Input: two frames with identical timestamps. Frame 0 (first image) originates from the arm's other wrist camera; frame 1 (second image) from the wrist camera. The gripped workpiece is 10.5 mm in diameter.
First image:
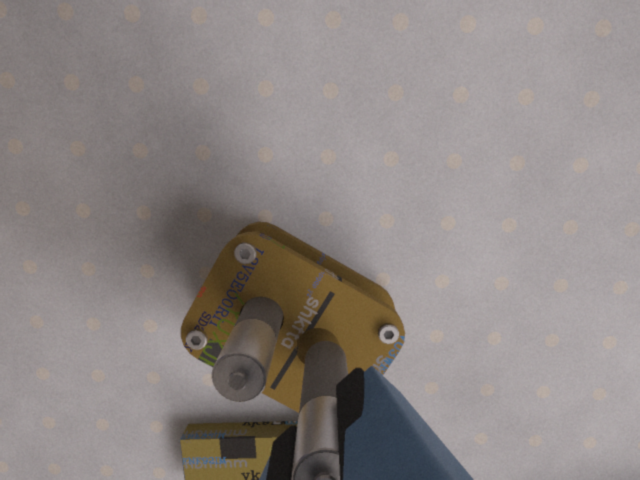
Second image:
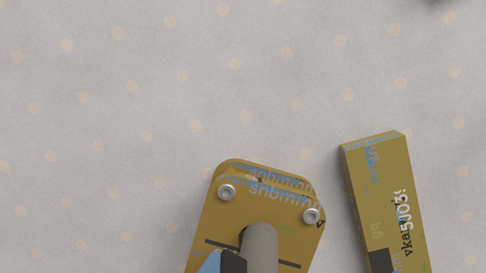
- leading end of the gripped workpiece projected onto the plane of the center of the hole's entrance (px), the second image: (260, 233)
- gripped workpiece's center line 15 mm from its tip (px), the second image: (257, 266)
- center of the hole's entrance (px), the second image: (255, 240)
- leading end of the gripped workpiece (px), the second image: (260, 237)
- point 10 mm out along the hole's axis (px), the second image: (256, 258)
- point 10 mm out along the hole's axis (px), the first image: (316, 368)
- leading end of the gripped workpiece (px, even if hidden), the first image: (325, 359)
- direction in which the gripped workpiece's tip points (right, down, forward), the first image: [0.01, -0.13, 0.99]
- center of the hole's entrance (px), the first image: (317, 348)
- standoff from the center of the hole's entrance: 2.2 mm

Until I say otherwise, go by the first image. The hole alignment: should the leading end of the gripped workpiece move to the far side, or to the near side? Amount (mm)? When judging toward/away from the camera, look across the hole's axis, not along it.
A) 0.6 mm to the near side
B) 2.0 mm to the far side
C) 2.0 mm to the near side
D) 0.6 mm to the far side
C

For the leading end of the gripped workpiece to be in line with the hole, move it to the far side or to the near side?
near side
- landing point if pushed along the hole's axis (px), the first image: (325, 355)

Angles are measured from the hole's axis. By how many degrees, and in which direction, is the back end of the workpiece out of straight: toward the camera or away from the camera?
5°, toward the camera

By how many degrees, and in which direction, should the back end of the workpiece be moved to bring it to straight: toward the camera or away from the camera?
5°, away from the camera

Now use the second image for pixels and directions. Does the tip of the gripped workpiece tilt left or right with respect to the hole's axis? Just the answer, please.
right

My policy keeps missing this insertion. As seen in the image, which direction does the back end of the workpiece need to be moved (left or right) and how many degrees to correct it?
Right, 5 degrees

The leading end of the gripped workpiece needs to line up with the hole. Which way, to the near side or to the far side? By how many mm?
far side, 2.5 mm

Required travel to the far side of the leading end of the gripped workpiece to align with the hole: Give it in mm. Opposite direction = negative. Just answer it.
2.5
